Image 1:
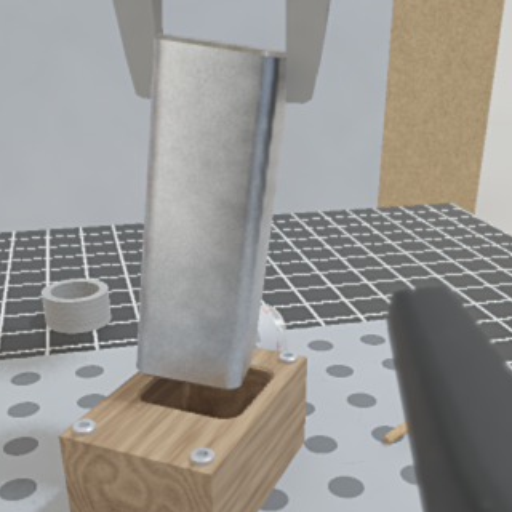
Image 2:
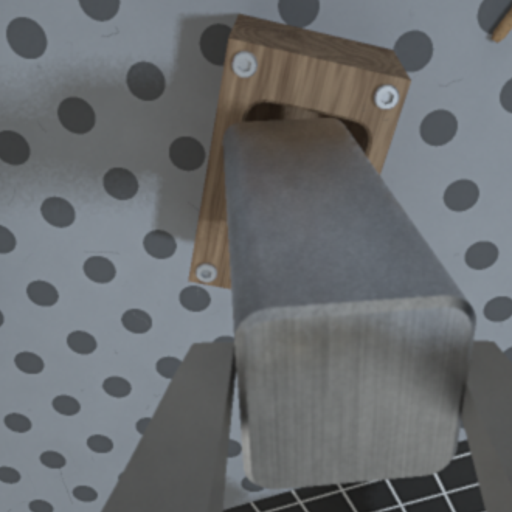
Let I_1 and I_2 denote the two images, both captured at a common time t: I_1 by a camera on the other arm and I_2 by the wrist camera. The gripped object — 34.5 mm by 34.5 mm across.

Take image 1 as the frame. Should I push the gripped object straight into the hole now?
Not yet. Tilt the gripped object's tail end 7° to the left, pivoting on its tip. Turn it 14° clockwise, as seen from its tail end. Move the gripped object 3.1 mm to the right and 1.7 mm toward the viewer. Then slide it straight in.
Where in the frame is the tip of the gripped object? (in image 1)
(197, 362)
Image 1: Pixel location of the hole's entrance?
(207, 383)
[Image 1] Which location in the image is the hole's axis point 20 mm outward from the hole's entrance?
(205, 330)
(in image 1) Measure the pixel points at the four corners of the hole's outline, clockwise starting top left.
(133, 398), (185, 352), (277, 370), (233, 420)
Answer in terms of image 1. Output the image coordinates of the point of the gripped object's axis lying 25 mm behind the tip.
(204, 292)
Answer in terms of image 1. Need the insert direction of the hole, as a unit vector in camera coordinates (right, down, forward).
[-0.01, 0.88, 0.47]
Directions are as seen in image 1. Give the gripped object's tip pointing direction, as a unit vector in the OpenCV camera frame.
[-0.13, 0.90, 0.42]
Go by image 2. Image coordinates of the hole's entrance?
(297, 171)
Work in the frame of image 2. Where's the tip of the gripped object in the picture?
(285, 178)
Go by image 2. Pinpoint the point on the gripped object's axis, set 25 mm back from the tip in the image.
(296, 212)
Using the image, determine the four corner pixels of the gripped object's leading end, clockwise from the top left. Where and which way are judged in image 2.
(226, 126), (342, 120), (340, 226), (233, 233)
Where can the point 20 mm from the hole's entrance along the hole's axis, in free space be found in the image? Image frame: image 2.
(298, 200)
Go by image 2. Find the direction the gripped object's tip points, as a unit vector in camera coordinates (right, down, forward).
[-0.10, -0.48, 0.87]
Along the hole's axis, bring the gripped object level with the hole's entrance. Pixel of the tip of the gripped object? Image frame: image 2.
(286, 168)
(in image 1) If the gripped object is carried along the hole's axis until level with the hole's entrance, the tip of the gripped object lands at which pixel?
(198, 381)
